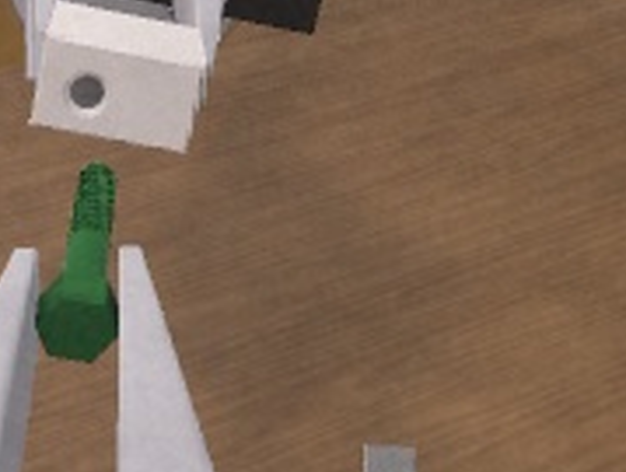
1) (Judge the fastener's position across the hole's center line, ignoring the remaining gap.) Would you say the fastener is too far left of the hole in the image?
No

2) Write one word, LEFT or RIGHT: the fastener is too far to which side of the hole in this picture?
RIGHT

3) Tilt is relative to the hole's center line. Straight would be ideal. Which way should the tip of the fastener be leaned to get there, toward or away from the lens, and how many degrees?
Away from the lens, 2°
